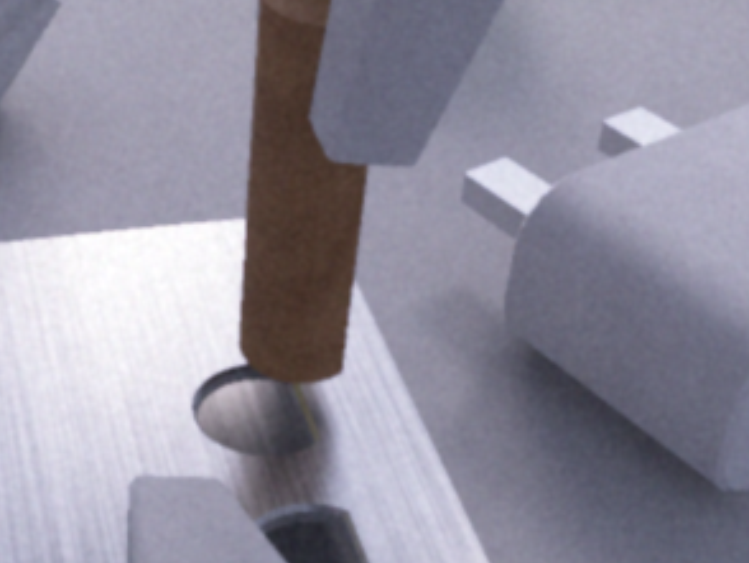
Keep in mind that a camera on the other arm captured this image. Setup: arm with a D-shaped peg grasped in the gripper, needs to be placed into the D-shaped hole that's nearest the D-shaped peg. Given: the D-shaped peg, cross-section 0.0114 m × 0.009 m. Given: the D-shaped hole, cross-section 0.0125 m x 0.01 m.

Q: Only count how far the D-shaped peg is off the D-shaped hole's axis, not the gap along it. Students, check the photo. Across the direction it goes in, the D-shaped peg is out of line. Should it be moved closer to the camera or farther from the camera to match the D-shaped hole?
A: Closer
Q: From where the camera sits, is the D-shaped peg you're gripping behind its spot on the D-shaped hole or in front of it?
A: Behind
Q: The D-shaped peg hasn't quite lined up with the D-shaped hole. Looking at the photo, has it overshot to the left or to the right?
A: It has overshot to the right.
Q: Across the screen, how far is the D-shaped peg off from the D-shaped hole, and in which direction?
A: 2.8 mm to the right
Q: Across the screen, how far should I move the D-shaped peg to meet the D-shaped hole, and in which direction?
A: 2.8 mm to the left
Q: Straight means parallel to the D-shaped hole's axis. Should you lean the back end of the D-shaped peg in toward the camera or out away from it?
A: away
